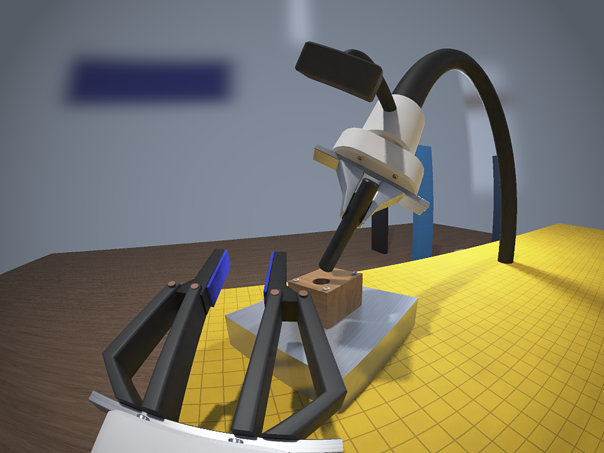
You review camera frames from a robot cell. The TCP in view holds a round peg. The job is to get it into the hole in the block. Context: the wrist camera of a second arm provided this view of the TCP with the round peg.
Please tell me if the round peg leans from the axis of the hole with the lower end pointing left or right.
left

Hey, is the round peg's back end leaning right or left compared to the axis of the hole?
right

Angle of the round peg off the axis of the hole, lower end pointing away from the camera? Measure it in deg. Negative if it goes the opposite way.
15.8

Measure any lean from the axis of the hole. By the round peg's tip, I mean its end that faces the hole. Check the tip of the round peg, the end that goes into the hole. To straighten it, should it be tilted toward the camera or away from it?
Toward the camera

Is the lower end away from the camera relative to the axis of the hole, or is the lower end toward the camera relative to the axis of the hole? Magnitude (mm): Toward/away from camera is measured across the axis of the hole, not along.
Unclear from this view: probably between 11.0 mm toward and 1.0 mm away. I'd look again from closer, or from another side.

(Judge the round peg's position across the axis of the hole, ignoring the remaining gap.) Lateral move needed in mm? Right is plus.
-3.9 mm

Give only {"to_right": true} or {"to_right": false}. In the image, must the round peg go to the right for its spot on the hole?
{"to_right": false}

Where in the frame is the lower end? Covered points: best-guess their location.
(324, 268)

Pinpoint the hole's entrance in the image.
(321, 281)

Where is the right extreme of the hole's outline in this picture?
(330, 281)

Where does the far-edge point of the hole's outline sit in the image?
(321, 278)

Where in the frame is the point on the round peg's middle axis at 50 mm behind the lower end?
(349, 222)

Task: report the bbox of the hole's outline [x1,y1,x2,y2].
[312, 278, 330, 284]

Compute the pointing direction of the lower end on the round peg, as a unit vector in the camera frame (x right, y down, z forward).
[-0.39, 0.83, 0.40]

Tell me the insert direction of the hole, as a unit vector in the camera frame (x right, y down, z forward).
[0.04, 0.99, 0.14]

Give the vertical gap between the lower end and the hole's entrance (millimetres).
13.6 mm

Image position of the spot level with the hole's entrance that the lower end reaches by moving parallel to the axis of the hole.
(325, 281)

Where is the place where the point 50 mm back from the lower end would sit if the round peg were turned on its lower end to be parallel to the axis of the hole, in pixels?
(323, 214)

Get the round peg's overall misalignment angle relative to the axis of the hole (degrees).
30.4°
